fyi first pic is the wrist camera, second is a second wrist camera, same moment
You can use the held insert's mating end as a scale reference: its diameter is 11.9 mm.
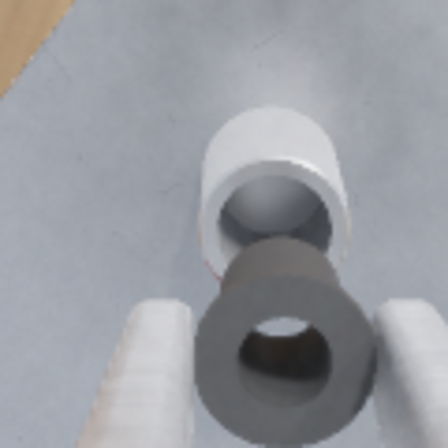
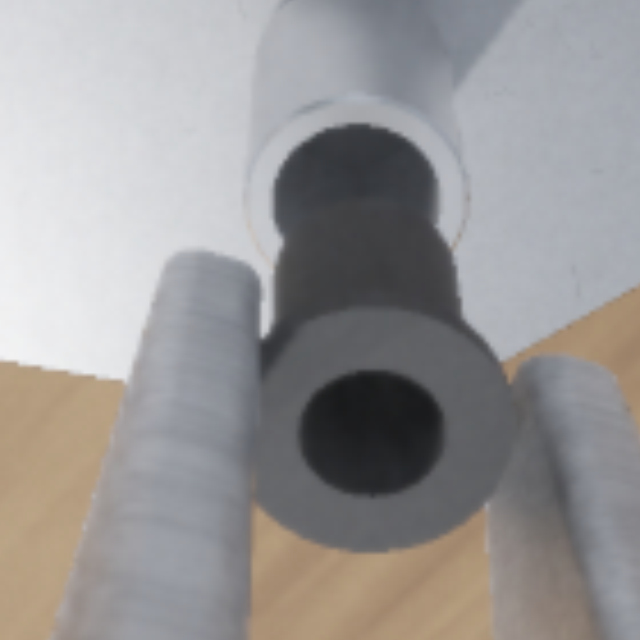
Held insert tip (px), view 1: (280, 295)
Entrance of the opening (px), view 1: (274, 231)
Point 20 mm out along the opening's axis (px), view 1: (277, 288)
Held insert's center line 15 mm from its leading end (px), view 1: (283, 347)
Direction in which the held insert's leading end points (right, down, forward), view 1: [0.01, -0.32, 0.95]
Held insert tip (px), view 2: (364, 282)
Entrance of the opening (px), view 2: (356, 202)
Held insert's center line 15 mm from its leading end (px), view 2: (370, 398)
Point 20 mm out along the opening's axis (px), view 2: (361, 333)
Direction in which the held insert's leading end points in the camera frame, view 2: [0.02, -0.47, 0.88]
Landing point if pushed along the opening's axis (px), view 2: (360, 178)
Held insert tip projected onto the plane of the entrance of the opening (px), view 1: (277, 248)
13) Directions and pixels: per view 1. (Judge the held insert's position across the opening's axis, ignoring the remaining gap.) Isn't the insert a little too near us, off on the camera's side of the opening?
No
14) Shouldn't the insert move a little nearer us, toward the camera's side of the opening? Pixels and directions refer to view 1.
Yes
